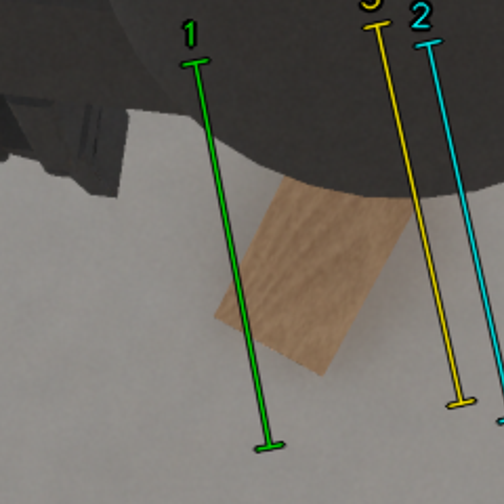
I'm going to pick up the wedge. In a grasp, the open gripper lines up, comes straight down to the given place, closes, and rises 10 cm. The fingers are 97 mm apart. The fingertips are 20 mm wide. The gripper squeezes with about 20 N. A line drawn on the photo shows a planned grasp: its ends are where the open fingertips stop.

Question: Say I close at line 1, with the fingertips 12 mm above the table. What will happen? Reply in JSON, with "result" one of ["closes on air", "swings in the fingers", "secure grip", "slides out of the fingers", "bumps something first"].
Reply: {"result": "slides out of the fingers"}
